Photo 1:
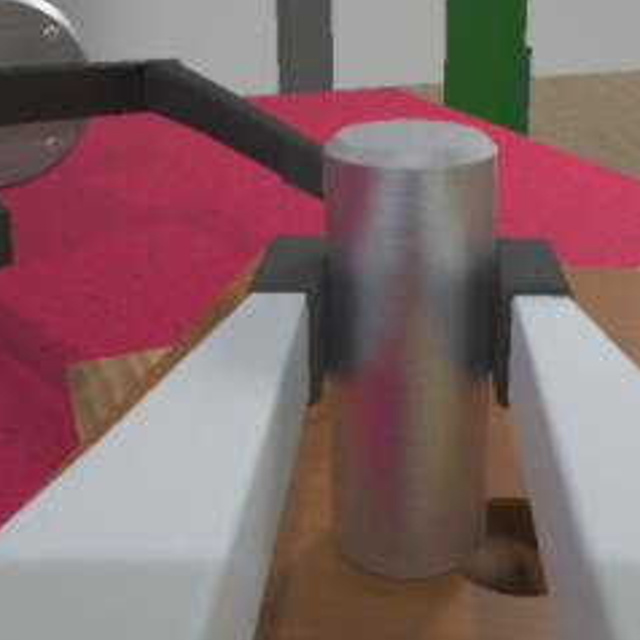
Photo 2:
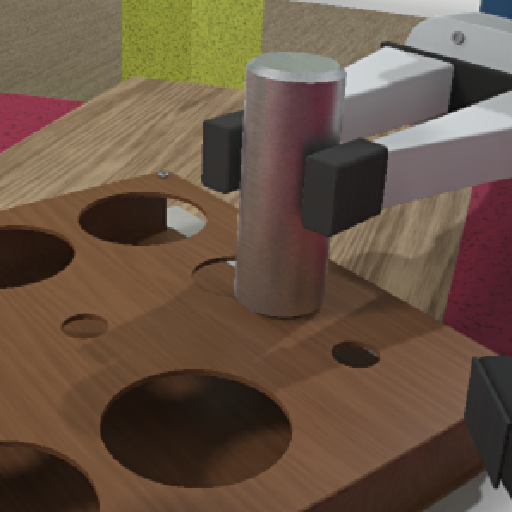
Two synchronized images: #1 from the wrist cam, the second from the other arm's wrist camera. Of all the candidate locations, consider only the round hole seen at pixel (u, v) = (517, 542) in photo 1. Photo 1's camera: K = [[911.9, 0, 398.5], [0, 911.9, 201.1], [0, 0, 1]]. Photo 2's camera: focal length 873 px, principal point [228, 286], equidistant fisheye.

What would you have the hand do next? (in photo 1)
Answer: Shift the gripped peg 0.0180 m to the right. Then guide it straight in.
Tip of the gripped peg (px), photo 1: [408, 535]
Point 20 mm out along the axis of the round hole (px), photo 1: [522, 435]
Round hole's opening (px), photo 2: [235, 276]
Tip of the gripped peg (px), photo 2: [278, 299]
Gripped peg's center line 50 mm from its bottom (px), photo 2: [292, 129]
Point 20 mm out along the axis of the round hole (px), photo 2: [238, 214]
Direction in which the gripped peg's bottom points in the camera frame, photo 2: [-0.04, 0.87, 0.48]
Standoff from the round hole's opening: 0.0002 m
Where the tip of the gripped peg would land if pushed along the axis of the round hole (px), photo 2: [278, 300]
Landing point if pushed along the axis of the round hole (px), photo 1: [408, 536]
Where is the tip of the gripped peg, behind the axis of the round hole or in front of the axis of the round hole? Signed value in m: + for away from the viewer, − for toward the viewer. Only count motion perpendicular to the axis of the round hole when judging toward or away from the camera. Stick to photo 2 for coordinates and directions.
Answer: -0.0125
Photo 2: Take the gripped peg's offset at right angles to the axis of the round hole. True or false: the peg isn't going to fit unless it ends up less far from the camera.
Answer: False
